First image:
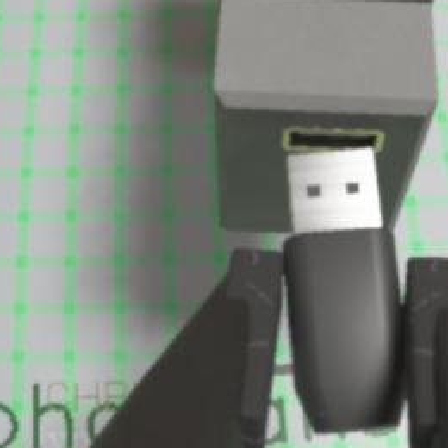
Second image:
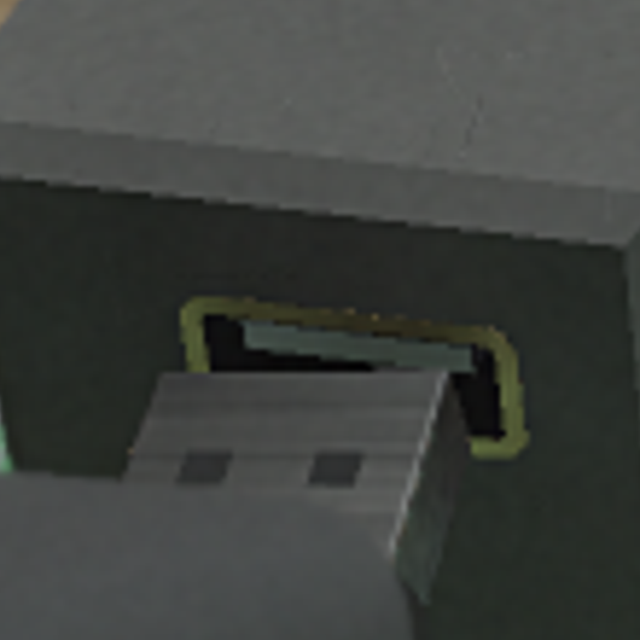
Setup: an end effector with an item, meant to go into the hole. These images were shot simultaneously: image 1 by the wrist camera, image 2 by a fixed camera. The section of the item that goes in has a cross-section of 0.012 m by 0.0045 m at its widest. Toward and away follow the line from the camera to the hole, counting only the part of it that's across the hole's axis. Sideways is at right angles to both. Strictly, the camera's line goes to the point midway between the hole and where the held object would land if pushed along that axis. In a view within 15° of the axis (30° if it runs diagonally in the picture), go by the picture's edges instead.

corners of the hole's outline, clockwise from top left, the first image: (290, 130), (378, 134), (374, 150), (288, 146)
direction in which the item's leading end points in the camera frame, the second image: [0.08, -0.70, 0.71]
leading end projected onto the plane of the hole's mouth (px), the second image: (340, 366)

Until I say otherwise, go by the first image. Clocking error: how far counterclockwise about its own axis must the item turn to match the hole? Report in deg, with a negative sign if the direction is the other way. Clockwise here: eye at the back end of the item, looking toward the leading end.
-4

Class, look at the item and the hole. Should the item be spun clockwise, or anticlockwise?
clockwise
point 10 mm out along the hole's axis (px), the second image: (268, 530)
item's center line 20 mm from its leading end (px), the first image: (343, 295)
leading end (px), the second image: (316, 407)
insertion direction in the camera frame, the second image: [0.18, -0.61, 0.77]

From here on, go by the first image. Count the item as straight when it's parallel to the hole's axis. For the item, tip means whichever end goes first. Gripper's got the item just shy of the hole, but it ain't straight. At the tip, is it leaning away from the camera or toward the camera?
Toward
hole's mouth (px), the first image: (332, 140)
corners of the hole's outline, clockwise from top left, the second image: (199, 311), (494, 346), (506, 441), (216, 407)
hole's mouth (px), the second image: (353, 377)
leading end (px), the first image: (329, 156)

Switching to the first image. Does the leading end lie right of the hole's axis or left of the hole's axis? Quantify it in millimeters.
0.5 mm left
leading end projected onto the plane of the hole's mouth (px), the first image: (329, 138)
